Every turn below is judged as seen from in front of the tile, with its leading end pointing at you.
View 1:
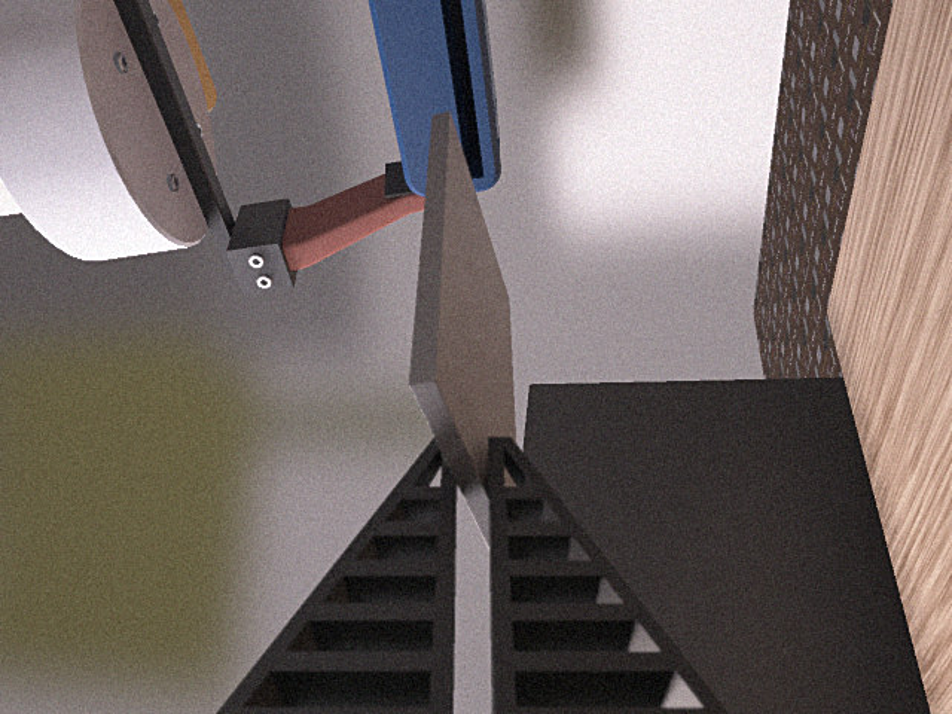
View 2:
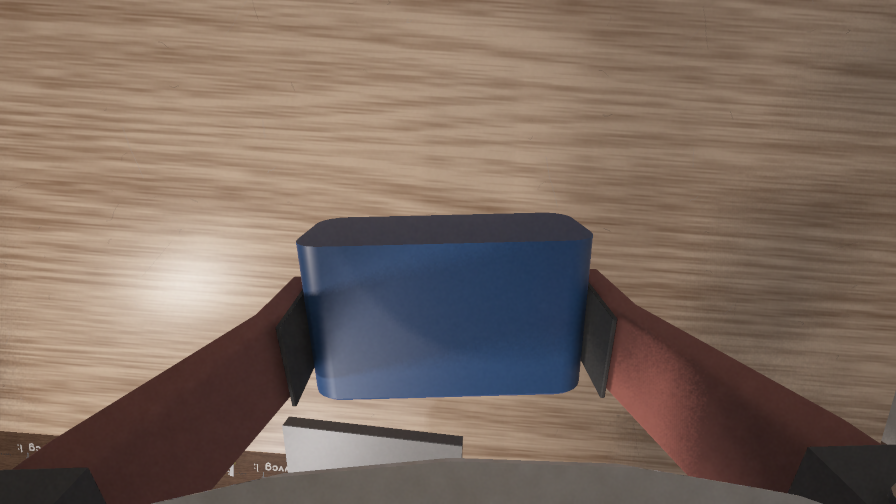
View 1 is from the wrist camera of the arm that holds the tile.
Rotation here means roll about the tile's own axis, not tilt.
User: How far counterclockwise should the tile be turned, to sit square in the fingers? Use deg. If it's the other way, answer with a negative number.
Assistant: +15.6
